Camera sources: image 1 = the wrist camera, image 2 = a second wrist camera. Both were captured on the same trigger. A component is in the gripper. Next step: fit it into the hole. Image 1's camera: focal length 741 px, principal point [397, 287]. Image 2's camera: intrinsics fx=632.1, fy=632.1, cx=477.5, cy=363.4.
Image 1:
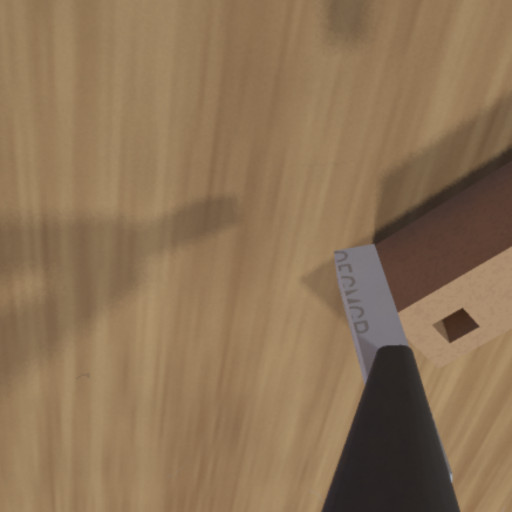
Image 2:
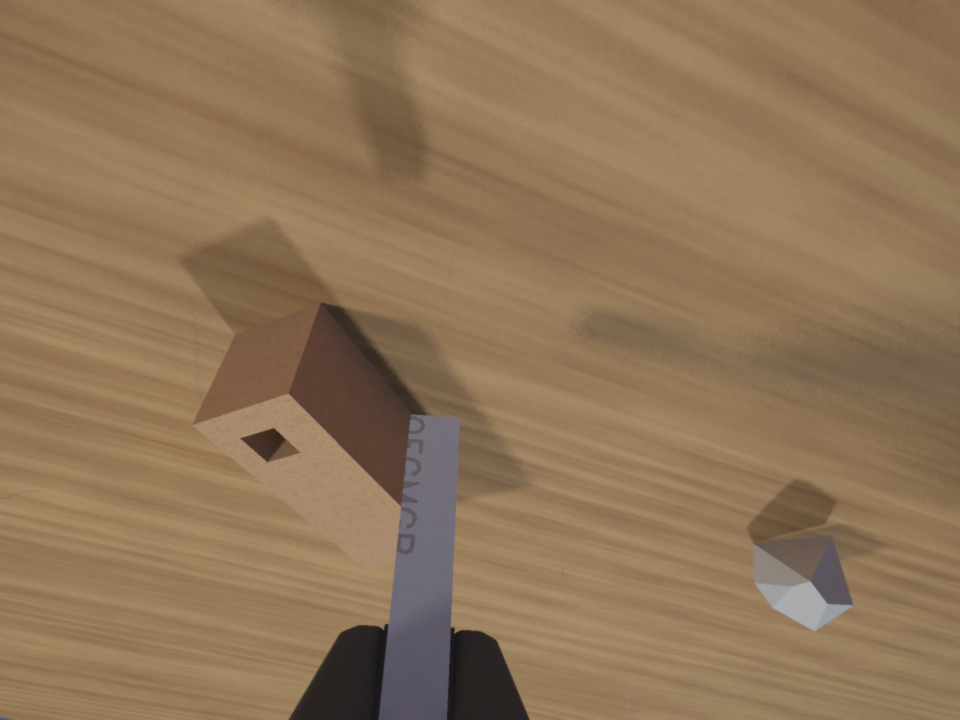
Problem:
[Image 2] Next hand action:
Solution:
Tilt the component's tail end 3° to the left and 4° toward the viewer, pivoting on its tip. Turn it 31° anticlockwise, as seen from its tail end. Shift the component 2.93 cm to the left and 3.07 cm away from the viewer. Then slide it straight in.
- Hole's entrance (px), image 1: [456, 325]
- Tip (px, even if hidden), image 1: [355, 261]
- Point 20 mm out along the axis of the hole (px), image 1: [474, 387]
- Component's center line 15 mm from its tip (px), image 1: [369, 309]
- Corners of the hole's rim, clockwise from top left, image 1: [431, 325], [462, 307], [480, 326], [449, 343]
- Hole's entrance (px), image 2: [270, 445]
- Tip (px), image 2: [434, 428]
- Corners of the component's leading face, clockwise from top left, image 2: [414, 414], [456, 417], [453, 441], [413, 438]
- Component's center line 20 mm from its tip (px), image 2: [426, 534]
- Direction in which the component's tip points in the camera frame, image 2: [0.02, -0.76, 0.65]
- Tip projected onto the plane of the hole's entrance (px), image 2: [439, 384]
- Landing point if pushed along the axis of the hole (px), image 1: [349, 230]
